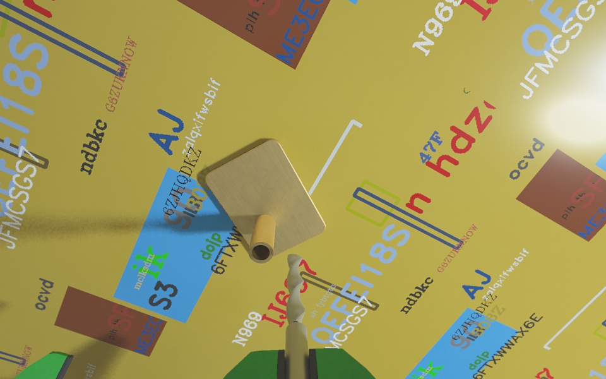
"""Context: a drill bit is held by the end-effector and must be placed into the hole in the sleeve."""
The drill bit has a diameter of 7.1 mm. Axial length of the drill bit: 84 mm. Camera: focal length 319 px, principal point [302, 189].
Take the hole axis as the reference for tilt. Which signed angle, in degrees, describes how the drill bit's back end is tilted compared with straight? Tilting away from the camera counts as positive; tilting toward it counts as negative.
-2°
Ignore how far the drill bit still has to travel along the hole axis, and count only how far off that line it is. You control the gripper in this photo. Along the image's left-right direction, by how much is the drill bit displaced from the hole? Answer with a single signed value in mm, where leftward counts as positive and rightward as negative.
-16.3 mm
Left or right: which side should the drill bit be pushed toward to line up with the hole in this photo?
left
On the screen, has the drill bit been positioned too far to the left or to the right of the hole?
It has been positioned too far to the right.
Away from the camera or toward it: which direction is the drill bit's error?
Toward the camera.
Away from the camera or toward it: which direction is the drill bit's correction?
Away from the camera.
